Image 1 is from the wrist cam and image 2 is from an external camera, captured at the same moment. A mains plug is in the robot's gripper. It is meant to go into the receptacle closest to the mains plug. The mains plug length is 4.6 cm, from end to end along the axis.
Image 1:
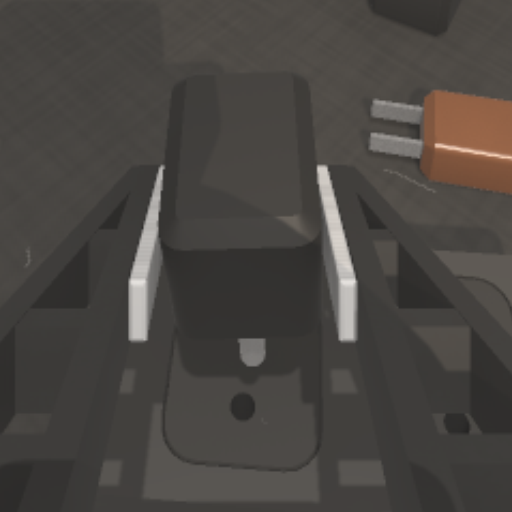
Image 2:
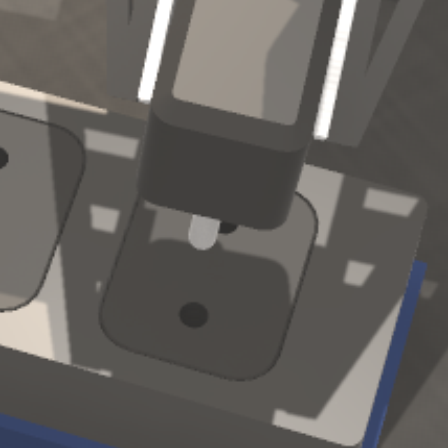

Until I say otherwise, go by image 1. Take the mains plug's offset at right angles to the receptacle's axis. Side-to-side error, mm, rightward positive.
1.2 mm
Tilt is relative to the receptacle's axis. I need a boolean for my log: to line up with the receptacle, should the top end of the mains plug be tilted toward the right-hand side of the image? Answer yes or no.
yes
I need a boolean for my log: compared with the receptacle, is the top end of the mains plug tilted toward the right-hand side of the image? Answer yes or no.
no
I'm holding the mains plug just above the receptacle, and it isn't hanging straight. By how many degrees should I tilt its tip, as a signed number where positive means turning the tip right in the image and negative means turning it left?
-3.0°
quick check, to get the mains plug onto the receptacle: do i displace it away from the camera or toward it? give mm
away from the camera, 1.5 mm
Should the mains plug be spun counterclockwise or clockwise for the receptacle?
Clockwise
